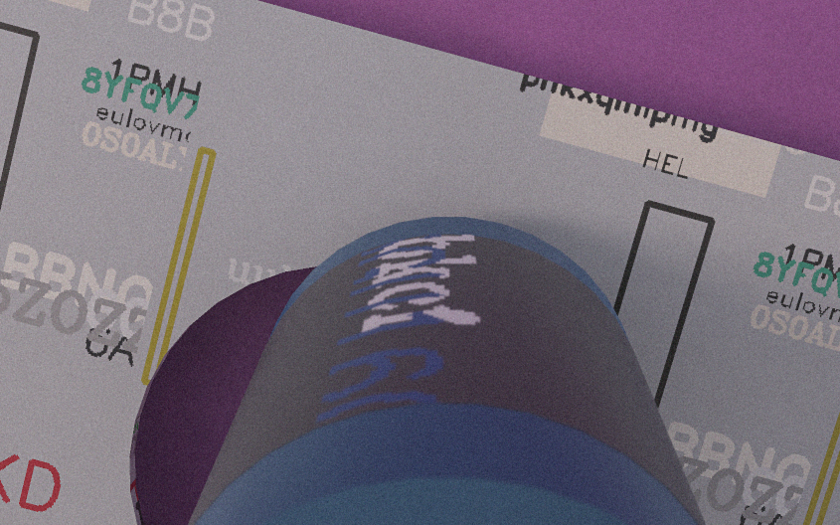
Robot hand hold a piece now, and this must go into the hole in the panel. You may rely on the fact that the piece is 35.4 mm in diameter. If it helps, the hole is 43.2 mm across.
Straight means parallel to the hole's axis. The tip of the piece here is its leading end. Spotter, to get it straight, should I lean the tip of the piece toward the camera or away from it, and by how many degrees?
Away from the camera, 8°
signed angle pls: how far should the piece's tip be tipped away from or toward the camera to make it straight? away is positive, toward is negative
+8°
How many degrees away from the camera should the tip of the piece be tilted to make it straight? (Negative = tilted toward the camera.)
8°
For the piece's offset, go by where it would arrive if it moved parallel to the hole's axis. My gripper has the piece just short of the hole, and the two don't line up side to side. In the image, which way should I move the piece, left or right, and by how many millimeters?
Left, 8 mm
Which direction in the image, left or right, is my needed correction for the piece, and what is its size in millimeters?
Left, 8 mm
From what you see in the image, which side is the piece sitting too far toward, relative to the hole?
The right
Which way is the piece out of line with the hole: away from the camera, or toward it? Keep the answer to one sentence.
It is out of line toward the camera.
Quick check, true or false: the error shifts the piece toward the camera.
True
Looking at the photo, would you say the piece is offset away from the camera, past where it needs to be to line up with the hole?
No
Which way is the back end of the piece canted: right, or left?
It's canted right.
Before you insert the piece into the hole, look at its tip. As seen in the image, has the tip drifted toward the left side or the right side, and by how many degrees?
The left side, 2 degrees
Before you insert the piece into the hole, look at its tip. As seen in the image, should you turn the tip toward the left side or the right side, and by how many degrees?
The right side, 2 degrees
